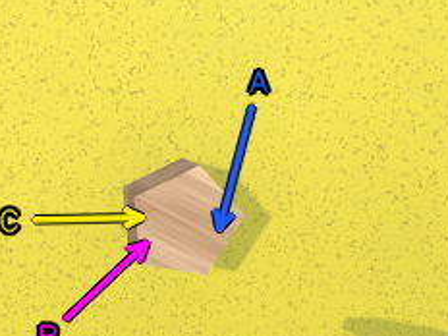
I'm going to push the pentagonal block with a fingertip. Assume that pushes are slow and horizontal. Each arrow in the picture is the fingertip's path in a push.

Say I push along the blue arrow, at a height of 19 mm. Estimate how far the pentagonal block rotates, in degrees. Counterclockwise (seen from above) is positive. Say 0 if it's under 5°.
-31

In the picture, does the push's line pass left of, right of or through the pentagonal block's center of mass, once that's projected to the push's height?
Right of it

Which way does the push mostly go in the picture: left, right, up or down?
down
